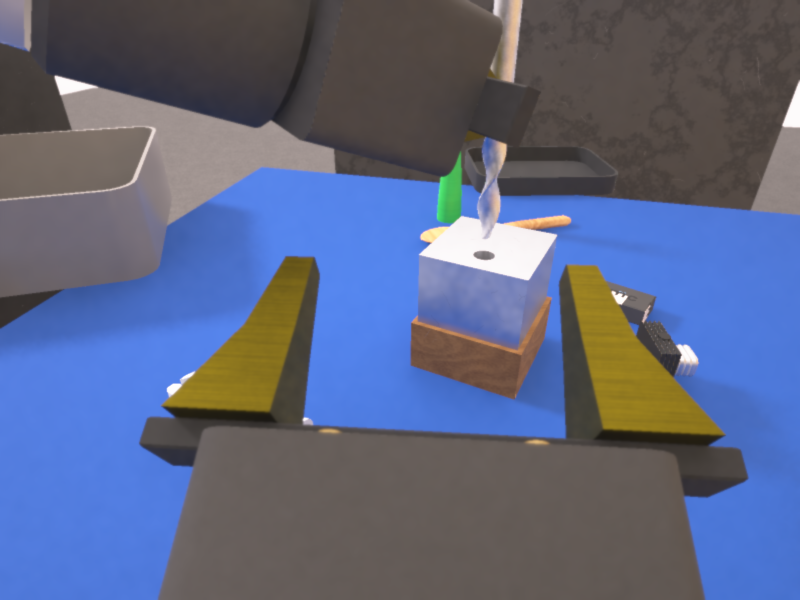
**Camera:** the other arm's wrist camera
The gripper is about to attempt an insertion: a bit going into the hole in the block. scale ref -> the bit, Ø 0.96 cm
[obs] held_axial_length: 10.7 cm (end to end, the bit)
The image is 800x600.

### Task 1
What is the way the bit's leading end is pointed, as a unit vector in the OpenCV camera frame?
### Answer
[0.00, 0.85, 0.52]

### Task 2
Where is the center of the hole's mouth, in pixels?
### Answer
(484, 255)

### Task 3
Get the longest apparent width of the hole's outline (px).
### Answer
22 px

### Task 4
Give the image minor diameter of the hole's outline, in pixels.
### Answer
10 px

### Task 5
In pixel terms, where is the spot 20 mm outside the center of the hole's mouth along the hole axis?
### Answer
(488, 213)

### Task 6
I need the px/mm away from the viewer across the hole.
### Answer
1.0

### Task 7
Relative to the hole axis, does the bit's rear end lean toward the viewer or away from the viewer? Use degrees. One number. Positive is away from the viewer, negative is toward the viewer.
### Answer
0

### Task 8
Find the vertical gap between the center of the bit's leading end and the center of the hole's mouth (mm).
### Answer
11 mm

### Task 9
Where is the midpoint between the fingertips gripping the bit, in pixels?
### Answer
(509, 120)

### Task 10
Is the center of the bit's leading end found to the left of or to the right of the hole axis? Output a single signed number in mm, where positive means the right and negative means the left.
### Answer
0

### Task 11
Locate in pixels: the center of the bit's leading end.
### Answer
(486, 235)

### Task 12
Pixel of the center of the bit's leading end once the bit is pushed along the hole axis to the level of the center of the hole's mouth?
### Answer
(483, 257)

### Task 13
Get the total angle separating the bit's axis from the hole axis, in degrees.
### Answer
0 degrees
